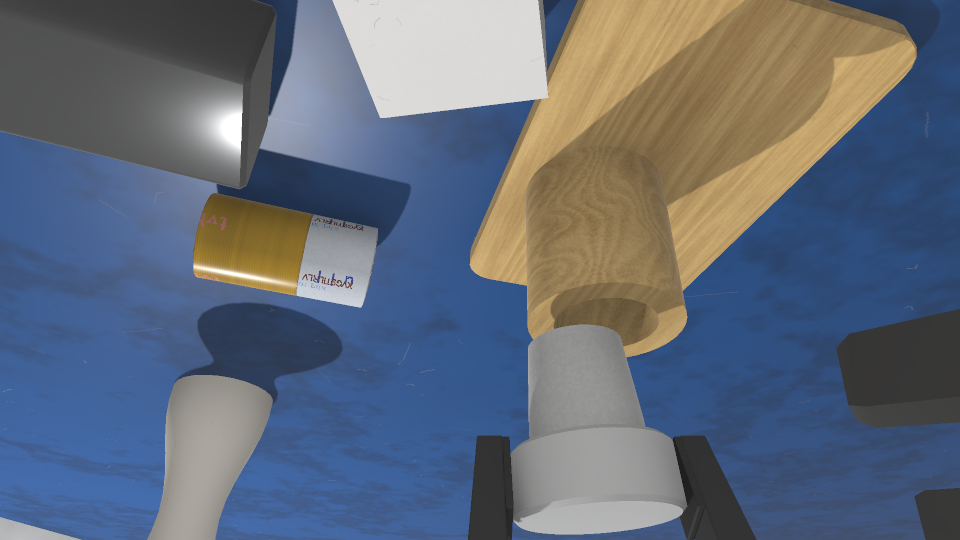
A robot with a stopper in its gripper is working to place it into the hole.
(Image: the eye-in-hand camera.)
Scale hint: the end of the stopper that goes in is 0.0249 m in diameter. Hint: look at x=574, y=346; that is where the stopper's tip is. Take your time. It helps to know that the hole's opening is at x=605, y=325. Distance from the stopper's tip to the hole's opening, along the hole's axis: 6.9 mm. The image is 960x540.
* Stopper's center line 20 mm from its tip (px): x=586, y=429
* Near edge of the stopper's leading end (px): x=571, y=325
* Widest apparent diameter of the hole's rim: 105 px
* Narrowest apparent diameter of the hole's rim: 50 px
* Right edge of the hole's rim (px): x=659, y=321
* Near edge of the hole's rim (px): x=604, y=298
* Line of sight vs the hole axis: 61°
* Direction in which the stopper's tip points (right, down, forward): [-0.04, -0.84, 0.54]
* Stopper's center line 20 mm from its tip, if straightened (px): x=579, y=428
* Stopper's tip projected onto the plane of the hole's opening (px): x=572, y=320

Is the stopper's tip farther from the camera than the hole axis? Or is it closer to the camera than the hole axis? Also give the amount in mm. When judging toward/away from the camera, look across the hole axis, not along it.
3.1 mm closer

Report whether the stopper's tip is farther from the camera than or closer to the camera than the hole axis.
Closer

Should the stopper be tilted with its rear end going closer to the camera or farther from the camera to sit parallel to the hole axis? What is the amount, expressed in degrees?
2° closer

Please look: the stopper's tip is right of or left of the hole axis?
Left

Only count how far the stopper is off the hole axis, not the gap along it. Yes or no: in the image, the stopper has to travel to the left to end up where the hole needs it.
No
